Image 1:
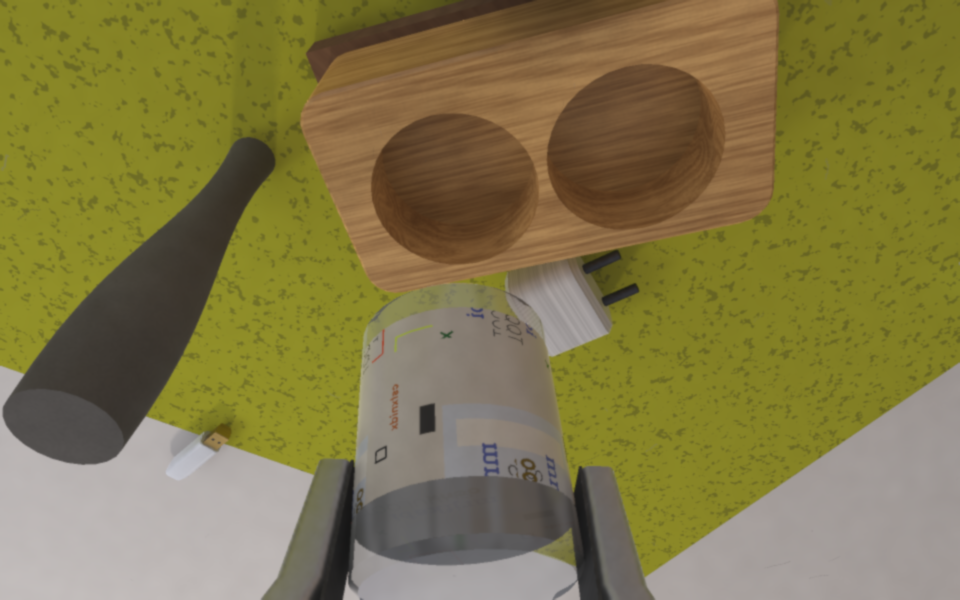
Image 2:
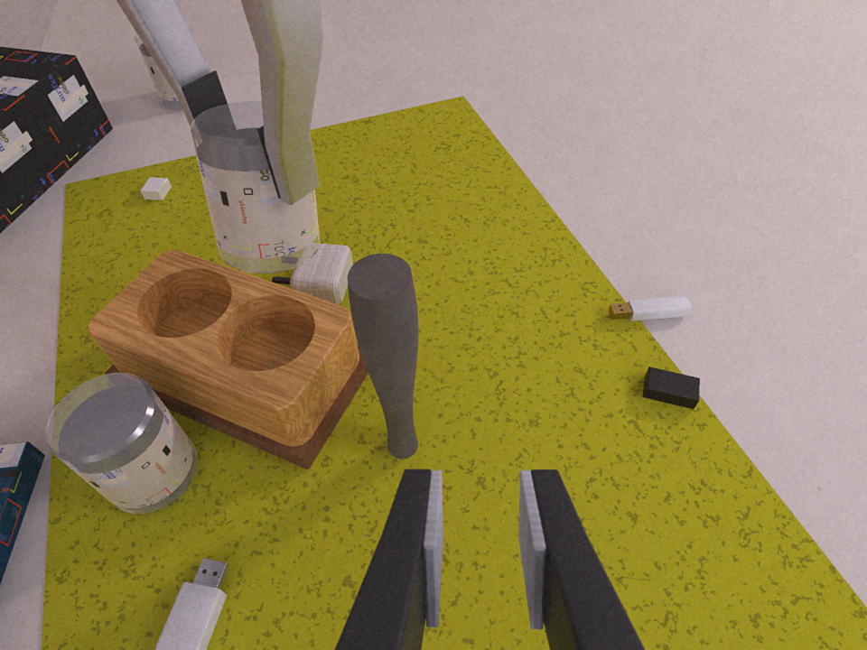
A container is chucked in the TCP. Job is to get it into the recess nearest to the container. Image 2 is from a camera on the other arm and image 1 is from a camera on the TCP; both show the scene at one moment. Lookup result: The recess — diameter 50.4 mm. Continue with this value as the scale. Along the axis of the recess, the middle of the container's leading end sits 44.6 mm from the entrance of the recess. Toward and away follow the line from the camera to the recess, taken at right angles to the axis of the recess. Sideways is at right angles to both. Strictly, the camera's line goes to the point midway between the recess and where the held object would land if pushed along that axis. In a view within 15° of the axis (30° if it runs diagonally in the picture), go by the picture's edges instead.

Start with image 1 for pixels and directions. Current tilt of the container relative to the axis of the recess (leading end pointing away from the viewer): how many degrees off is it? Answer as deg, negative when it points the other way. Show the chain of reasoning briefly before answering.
If it were straight, the container would be seen about 41° from end-on
It's seen about 52° from end-on
Its tail end leans 52 - 41 = 11° away from the viewer, so its leading end points toward the viewer
Answer: -11

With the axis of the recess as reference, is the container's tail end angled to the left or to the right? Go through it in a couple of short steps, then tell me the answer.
Leading end at x=454, y=338
50 mm back along its center line: x=465, y=528
If it were straight, that would be at x=443, y=505
The difference has a component of 23.9 px to the right
At about 4.94 px/mm, that's 23.9 / 4.94 = 4.8 mm
Its tail end leans asin(4.8 / 50) = 6° that way, so its leading end points to the left
Answer: Right

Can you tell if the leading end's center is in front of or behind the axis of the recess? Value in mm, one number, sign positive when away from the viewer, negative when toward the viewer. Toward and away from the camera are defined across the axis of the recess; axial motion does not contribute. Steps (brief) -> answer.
Image 1: leading end at x=454, y=338, recess at x=455, y=195
Image 2: leading end at x=270, y=248, recess at x=266, y=331
Let g be the gap along the axis, d the offset away from image 1's camera, and s the offset to the right in image 1
s ≈ 2.7 mm
In image 1 it looks 36.8 mm out along the axis: 0.47 g + 0.88 d - 0.01 s = 36.8
In image 2 it looks 36.2 mm out along the axis: 0.67 g + 0.26 d + 0.7 s = 36.2
Solving: g = 44.1 mm, d = 18.3 mm
Answer: 18.3
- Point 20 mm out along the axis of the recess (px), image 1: x=452, y=229
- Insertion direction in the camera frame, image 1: [0.01, -0.61, 0.79]
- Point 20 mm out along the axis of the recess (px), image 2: x=256, y=306
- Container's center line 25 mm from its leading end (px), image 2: x=263, y=200
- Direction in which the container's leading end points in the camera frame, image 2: [-0.04, 0.77, 0.63]
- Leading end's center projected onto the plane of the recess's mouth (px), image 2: x=291, y=309
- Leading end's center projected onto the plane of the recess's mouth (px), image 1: x=460, y=246

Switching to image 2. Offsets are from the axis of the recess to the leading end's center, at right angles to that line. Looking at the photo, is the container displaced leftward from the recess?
No
